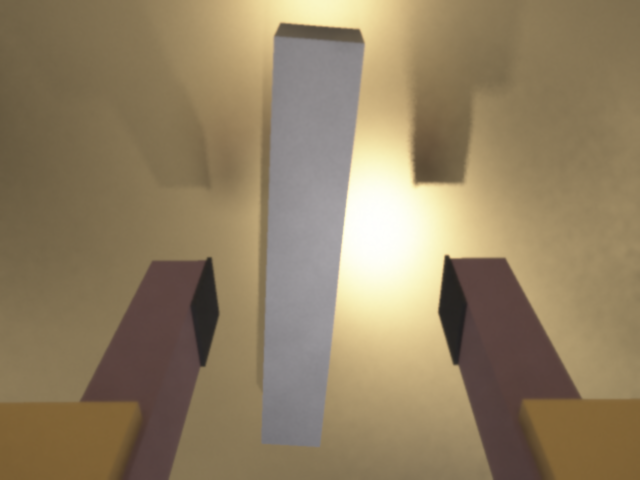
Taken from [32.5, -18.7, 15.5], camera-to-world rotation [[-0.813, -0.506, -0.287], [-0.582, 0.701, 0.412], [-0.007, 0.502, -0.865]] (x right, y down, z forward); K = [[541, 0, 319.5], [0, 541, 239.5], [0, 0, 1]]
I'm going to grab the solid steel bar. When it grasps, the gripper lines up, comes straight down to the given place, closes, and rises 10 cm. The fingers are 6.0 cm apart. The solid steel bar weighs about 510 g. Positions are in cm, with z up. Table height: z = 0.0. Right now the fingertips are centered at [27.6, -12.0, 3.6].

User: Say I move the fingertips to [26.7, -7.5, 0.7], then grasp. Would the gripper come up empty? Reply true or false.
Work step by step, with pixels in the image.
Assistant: Open fingertips: [187, 335] and [357, 334]
Their height above the table: 0.7 cm
Way in: clear.
The fingers overlap it by 1.4 cm from their tips.
Width at the pads: 2.4 cm
Once gripped, the pads press on it head-on.
Weight: about 510 g
Center of mass: [303, 267], 3.0 cm horizontally from the middle of where it's gripped
The pads can hold that.
Answer: false

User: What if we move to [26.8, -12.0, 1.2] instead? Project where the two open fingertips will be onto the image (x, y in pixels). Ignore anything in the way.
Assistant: [250, 252] and [444, 250]

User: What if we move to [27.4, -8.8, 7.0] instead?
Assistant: [130, 460] and [380, 459]
